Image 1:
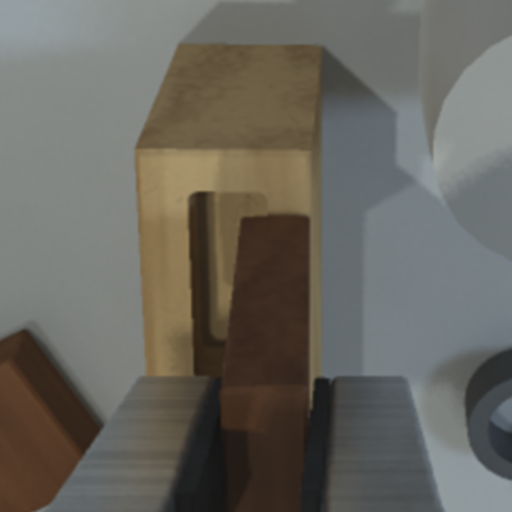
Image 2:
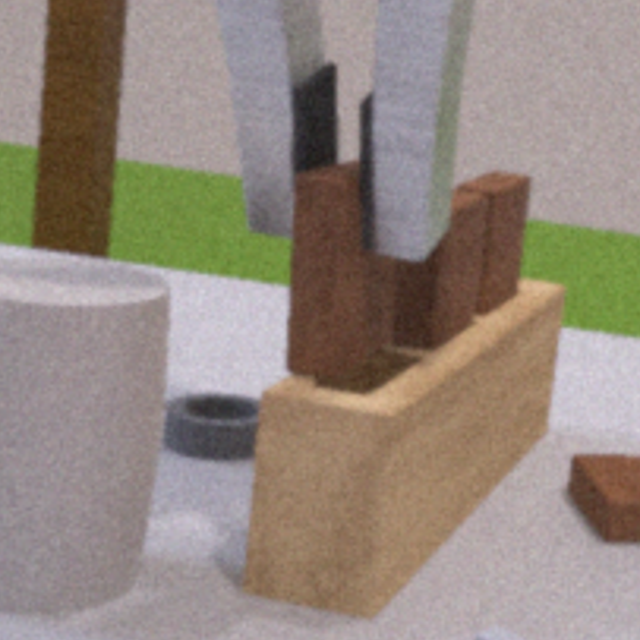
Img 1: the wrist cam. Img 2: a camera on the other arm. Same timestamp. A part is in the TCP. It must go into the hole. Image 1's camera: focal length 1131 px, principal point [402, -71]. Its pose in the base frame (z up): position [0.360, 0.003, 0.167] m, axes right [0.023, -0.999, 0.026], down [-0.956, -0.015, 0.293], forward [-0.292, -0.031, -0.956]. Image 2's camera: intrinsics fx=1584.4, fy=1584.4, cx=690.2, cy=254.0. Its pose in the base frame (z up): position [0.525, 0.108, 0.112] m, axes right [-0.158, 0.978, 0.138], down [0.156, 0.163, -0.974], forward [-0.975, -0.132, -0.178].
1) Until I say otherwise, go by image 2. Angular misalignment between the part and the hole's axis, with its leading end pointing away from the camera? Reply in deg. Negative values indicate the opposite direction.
-1

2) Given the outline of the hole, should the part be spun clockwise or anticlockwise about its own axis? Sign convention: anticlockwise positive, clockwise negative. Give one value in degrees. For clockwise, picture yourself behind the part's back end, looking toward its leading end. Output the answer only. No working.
0

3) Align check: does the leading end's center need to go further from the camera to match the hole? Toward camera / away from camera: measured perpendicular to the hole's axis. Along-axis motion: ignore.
No

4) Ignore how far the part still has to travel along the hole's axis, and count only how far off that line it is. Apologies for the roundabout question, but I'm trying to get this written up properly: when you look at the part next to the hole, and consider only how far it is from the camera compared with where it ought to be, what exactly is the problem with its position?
It's too far from the camera

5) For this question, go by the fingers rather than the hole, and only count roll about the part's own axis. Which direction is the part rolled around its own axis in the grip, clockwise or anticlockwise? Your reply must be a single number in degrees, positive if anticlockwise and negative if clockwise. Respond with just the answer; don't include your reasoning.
0
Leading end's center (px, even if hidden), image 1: [276, 306]
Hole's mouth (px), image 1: [229, 289]
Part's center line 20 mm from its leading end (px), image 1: [270, 410]
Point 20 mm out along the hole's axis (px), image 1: [209, 391]
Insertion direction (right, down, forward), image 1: [-0.03, -0.29, 0.96]
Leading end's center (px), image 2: [340, 357]
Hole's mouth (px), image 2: [370, 371]
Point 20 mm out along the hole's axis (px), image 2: [382, 258]
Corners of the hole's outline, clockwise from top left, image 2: [308, 385], [371, 347], [426, 357], [368, 396]
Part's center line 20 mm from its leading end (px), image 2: [347, 245]
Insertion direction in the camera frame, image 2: [-0.14, 0.97, 0.18]
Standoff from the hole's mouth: 0.8 mm
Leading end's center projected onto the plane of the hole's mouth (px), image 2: [340, 362]
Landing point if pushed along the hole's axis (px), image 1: [276, 302]
